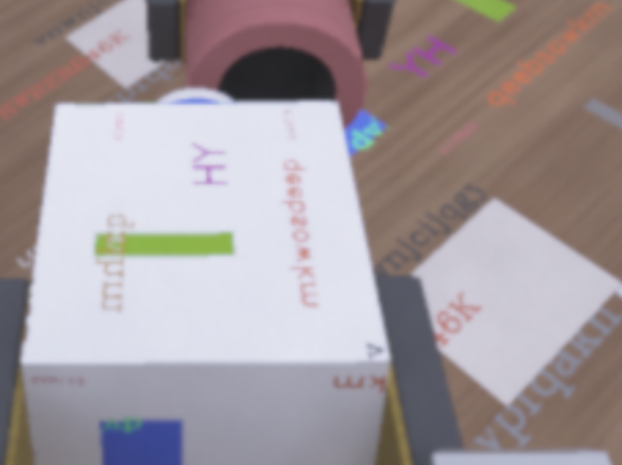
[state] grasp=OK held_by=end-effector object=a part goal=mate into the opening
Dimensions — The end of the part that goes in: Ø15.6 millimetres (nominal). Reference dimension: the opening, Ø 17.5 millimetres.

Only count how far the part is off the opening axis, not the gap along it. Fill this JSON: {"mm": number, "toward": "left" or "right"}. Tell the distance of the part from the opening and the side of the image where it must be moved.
{"mm": 12.3, "toward": "right"}
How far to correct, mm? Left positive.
-12.3 mm
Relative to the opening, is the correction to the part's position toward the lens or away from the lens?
Toward the lens
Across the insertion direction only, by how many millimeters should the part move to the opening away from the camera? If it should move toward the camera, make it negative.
-2.7 mm
